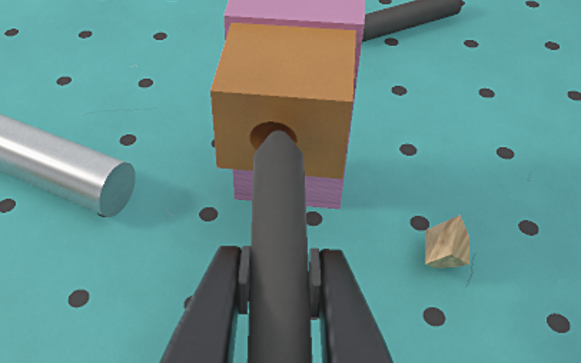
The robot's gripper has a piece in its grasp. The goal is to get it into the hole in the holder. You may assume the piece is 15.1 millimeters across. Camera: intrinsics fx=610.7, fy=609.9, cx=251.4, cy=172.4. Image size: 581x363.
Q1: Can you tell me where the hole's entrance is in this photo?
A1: [273, 139]
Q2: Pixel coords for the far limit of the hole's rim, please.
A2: [270, 156]
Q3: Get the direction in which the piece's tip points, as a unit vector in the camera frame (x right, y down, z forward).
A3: [0.02, -0.75, 0.66]
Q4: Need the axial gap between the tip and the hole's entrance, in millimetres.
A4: 3.6 mm
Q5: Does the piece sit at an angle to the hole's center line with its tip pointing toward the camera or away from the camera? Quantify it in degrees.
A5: toward, 2°
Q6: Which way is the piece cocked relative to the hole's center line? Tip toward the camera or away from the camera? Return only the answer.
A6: toward
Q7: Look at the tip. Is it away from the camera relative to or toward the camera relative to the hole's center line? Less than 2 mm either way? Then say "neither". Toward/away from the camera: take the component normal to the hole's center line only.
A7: toward
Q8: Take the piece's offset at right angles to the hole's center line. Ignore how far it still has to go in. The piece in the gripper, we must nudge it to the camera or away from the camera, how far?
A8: Away from the camera, 4.6 mm.
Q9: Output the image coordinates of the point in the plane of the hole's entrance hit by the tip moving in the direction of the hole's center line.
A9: [279, 129]
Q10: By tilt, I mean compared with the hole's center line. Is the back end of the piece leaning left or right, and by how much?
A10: Right, 7°
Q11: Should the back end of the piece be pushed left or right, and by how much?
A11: Left, 7°
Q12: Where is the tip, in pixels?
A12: [278, 137]
